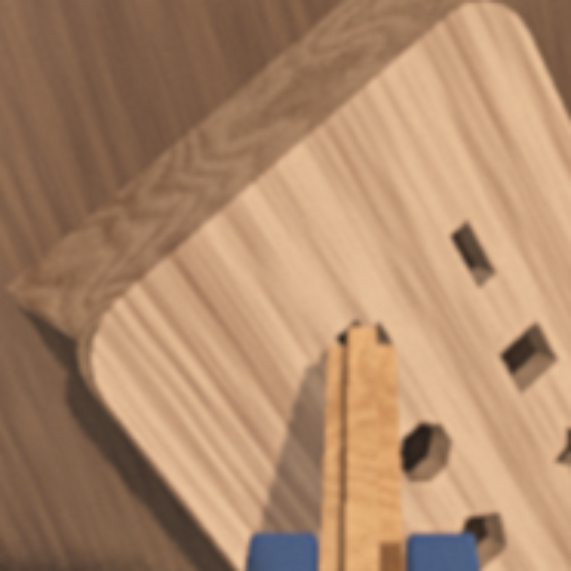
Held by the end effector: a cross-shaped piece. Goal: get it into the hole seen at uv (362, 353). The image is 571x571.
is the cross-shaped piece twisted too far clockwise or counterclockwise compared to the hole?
clockwise
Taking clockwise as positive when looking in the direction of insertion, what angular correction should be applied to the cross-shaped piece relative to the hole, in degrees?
-29°
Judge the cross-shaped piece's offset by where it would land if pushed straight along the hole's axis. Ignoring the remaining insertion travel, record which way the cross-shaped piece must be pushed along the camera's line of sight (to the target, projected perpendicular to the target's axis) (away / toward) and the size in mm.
Away, 10 mm
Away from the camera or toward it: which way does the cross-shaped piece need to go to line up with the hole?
away
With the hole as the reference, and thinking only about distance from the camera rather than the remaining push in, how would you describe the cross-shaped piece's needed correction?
Further from the camera
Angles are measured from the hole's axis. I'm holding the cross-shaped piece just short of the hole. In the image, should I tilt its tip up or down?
Down
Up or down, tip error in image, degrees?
Up 29°
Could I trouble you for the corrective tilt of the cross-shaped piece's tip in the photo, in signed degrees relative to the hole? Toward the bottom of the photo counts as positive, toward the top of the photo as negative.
+29°
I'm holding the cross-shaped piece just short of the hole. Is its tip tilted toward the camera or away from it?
Away from the camera.
